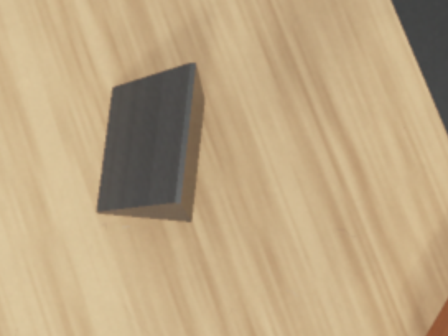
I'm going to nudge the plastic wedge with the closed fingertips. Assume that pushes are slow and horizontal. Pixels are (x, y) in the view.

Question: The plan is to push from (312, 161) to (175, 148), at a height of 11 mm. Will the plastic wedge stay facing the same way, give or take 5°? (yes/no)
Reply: yes
